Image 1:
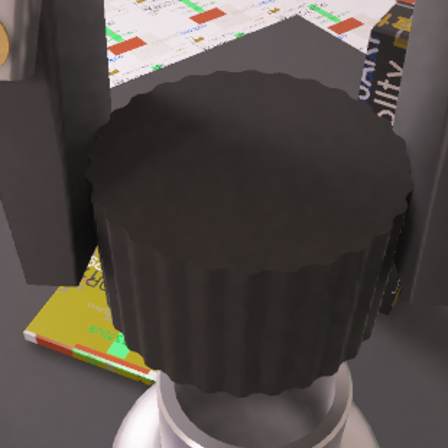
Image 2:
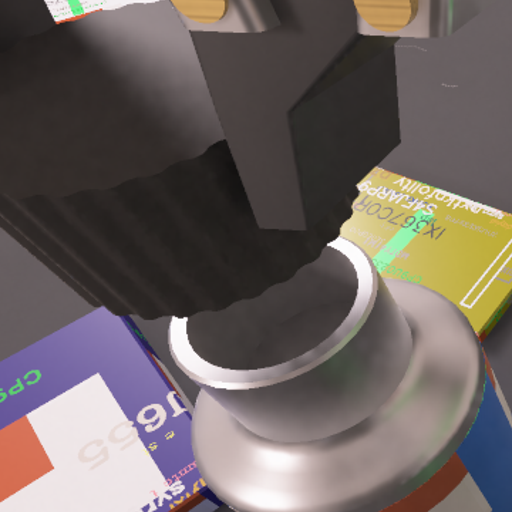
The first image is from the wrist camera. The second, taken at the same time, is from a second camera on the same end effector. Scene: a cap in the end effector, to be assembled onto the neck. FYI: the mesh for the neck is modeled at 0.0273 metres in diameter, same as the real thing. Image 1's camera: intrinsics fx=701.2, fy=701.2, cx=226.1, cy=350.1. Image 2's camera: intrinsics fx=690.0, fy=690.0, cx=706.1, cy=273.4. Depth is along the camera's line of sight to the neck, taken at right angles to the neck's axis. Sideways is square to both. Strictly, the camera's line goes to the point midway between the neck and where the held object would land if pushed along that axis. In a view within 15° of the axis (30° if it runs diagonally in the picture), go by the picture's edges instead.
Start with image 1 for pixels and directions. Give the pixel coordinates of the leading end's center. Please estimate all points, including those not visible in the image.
(243, 285)

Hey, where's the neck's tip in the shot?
(254, 378)

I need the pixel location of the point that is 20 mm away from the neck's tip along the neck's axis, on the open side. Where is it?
(263, 276)

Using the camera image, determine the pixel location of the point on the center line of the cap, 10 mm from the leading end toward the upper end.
(246, 225)

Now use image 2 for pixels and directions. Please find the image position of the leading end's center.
(219, 210)

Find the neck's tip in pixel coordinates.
(274, 301)

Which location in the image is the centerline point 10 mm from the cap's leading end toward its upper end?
(173, 150)

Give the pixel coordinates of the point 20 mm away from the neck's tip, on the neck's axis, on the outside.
(194, 201)

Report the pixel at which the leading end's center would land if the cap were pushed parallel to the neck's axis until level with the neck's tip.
(271, 277)

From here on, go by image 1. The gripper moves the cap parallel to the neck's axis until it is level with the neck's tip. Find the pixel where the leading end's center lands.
(239, 354)

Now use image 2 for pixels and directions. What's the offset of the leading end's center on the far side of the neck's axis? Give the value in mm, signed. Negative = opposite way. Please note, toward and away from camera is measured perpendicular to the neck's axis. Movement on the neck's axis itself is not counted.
+4.4

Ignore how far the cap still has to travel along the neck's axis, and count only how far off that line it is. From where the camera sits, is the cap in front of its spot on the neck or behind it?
behind

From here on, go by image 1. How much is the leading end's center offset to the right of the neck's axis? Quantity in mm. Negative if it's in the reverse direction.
-2.4
